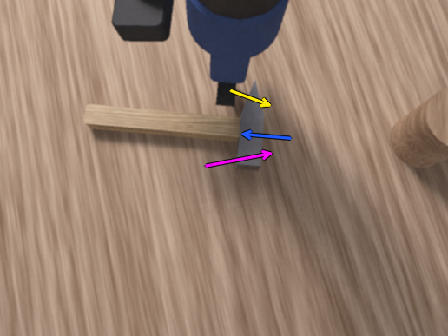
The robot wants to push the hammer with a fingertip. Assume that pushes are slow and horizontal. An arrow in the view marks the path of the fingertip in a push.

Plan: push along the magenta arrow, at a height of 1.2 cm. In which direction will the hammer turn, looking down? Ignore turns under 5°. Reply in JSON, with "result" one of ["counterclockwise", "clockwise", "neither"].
{"result": "counterclockwise"}
